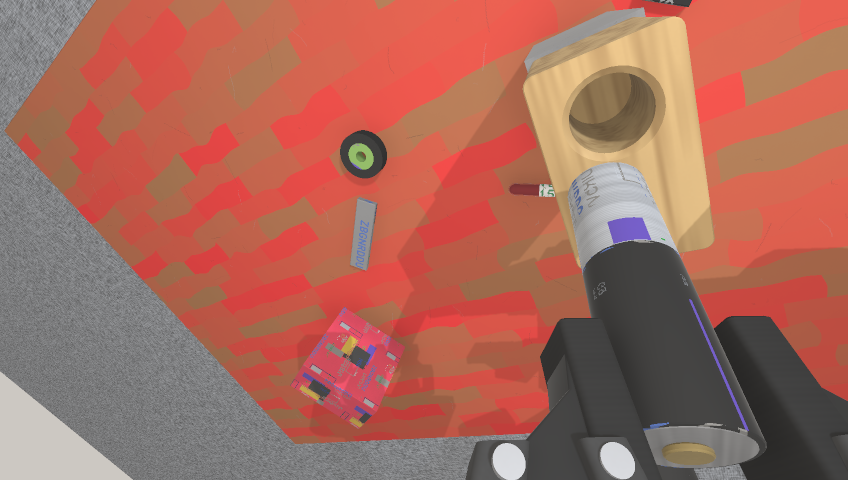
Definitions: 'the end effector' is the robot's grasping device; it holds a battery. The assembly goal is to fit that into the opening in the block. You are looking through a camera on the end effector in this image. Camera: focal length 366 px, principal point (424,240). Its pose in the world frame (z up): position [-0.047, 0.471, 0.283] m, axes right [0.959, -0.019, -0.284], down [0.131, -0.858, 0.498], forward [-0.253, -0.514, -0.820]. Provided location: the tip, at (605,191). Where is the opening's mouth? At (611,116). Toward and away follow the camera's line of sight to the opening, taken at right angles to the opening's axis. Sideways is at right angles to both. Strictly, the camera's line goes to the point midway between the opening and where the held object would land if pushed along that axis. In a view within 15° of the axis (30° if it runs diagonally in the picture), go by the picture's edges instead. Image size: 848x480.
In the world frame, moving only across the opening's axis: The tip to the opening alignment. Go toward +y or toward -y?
+y

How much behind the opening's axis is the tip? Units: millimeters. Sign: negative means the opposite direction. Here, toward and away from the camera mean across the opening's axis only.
18

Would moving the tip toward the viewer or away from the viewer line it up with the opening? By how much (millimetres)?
toward, 18 mm

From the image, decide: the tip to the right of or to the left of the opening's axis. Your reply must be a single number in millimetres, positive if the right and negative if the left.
-9

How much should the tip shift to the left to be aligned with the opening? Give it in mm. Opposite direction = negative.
-9

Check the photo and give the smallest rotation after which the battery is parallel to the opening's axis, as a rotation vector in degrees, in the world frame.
[-14, -7, 0]

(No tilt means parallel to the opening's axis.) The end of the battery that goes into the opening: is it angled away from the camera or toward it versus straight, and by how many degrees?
Toward the camera, 15.2°

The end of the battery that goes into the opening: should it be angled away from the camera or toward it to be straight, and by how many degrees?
Away from the camera, 15.2°

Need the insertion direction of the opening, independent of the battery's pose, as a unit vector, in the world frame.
[0.00, 0.00, -1.00]
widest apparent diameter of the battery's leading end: 79 px
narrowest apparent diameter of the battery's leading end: 54 px
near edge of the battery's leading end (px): (592,165)
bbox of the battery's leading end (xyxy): [567, 161, 644, 218]
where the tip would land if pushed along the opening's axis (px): (601,180)
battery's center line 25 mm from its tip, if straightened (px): (617,232)
